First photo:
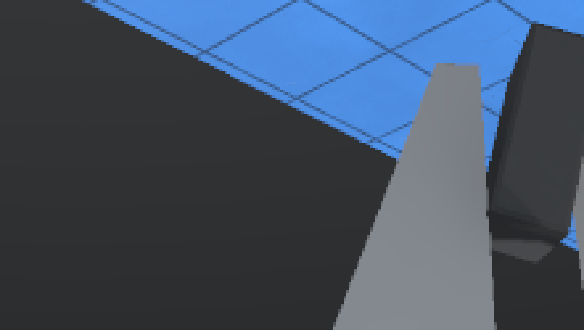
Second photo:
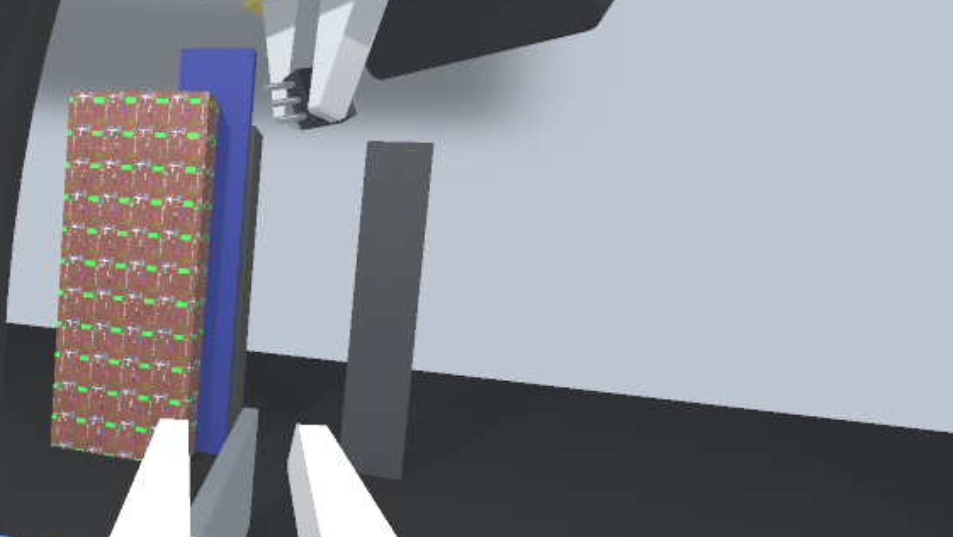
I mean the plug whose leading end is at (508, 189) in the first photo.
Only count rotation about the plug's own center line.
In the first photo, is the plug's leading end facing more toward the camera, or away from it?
Away
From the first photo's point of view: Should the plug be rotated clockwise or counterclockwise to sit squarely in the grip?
Counterclockwise
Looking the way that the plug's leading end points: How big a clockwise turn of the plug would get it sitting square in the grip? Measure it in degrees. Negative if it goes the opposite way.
-14
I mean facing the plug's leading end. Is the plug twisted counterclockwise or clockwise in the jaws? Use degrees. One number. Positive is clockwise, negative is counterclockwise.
-14
